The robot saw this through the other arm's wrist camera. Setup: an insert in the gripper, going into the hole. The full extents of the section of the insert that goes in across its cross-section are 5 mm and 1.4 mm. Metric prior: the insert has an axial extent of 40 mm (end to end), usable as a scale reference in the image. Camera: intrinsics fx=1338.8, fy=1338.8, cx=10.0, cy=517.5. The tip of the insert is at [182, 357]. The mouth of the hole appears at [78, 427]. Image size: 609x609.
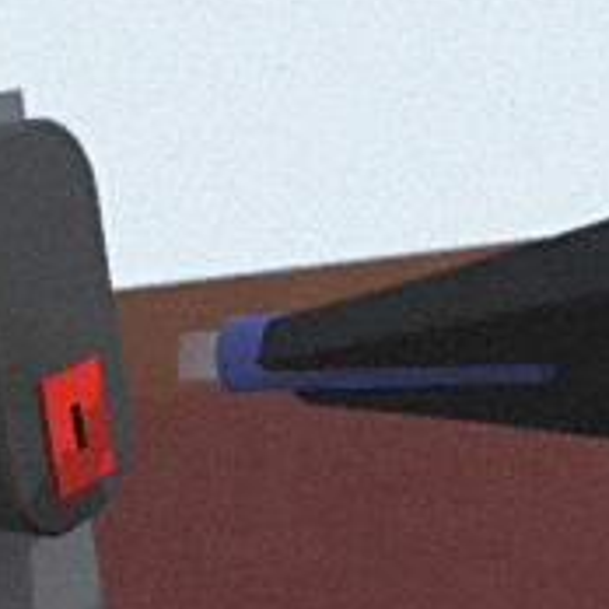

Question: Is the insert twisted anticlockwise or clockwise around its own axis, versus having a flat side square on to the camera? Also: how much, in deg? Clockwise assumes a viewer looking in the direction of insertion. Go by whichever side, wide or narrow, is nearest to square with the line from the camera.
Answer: Can't tell exactly from this view: somewhere between 22.0° clockwise and 10.0° anticlockwise. A closer look or another angle would help.

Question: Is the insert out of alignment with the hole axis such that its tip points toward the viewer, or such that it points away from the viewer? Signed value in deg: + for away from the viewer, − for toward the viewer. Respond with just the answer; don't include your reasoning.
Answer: 3.1

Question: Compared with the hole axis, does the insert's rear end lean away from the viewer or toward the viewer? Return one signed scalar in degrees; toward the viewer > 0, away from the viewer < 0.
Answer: 3.1

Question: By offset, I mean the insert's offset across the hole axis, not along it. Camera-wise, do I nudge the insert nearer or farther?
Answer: nearer

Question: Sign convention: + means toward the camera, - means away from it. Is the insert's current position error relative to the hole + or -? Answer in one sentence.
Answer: The error is -.

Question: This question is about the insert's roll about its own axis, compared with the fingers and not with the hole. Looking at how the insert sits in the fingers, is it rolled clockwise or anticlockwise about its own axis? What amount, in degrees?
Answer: Hard to tell from this view: probably between 2.0° clockwise and 29.0° anticlockwise. A closer look or another angle would help.

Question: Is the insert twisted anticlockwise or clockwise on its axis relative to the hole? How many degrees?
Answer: Unclear from this view: somewhere between 35.0° clockwise and 3.0° clockwise. I'd look again from closer, or from another side.
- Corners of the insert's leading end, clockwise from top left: [179, 334], [187, 335], [185, 380], [178, 379]
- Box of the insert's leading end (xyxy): [178, 334, 187, 380]
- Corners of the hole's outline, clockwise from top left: [70, 406], [80, 401], [87, 447], [77, 452]
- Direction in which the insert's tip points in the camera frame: [-0.74, -0.04, 0.68]
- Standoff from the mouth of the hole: 10 mm
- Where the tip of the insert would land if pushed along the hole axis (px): [106, 354]
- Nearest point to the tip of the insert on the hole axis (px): [155, 433]
